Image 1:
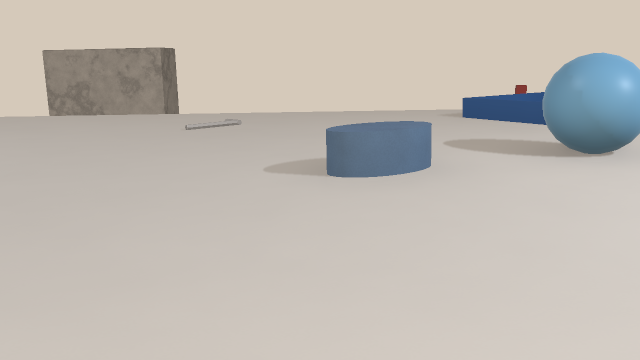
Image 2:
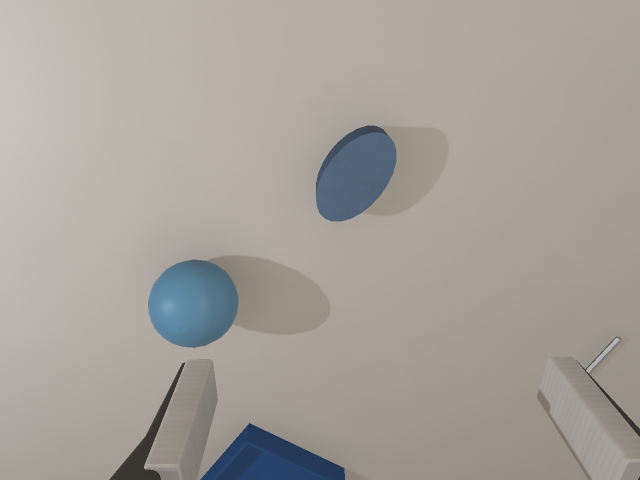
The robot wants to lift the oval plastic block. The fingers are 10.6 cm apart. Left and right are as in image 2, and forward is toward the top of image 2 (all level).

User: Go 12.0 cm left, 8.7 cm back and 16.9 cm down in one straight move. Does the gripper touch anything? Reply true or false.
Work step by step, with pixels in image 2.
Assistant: Path of the gripper's tip: (379, 379) to (185, 308)
Height above the table: 18.3 cm to 1.3 cm
Nothing is in the way.
Answer: false
